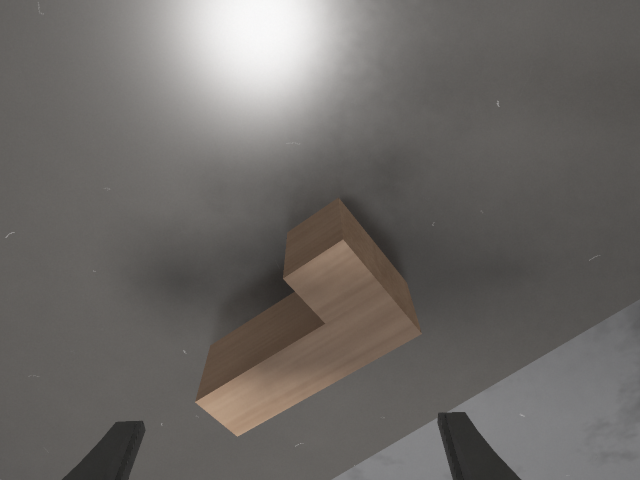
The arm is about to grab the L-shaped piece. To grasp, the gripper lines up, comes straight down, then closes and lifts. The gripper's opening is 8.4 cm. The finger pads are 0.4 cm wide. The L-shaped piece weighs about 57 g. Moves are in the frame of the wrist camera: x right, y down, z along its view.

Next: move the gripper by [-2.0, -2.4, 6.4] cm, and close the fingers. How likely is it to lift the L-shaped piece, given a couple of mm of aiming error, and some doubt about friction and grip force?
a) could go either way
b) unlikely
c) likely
b
